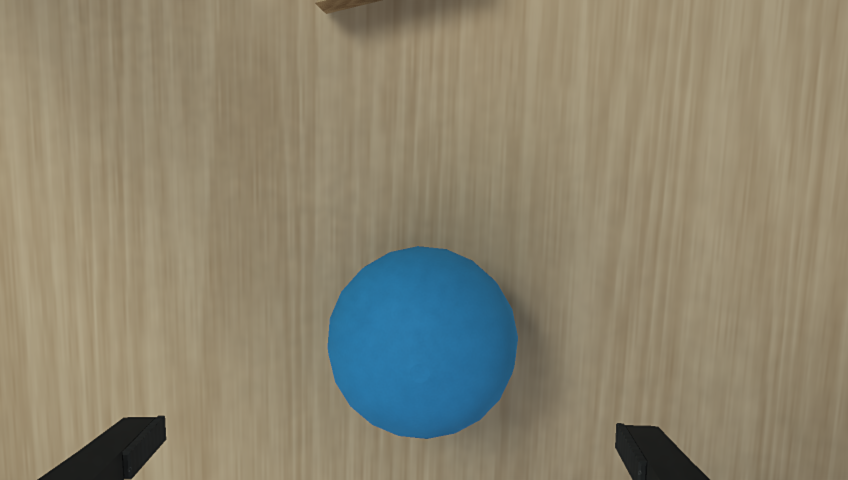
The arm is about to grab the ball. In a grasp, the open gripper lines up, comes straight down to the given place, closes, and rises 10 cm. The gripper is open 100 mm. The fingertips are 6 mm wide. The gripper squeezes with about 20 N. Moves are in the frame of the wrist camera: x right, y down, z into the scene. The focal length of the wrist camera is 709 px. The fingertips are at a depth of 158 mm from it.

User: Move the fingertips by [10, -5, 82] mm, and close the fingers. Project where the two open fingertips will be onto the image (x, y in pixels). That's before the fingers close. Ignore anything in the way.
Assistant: [282, 348] and [578, 353]

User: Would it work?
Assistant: No

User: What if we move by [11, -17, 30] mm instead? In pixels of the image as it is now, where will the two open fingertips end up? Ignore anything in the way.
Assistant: [249, 334] and [628, 339]

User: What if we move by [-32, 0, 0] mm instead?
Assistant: [25, 427] and [471, 434]

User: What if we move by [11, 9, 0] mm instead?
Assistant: [215, 467] and [665, 475]
